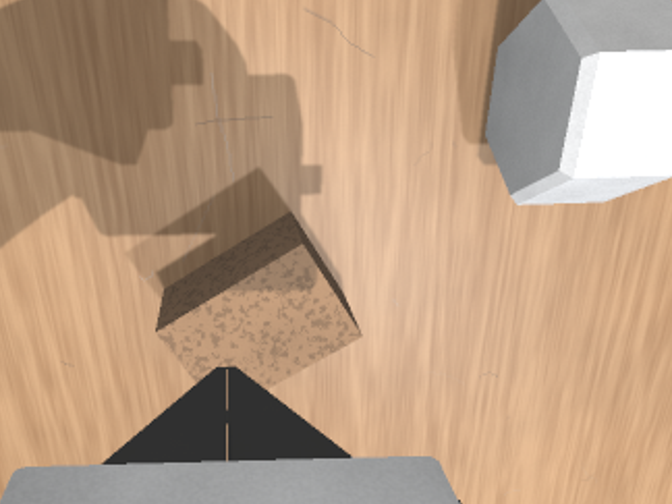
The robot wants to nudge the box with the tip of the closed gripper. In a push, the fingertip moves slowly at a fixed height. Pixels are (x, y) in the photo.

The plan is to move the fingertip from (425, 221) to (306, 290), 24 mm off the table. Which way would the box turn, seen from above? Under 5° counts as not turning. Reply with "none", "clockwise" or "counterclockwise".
none
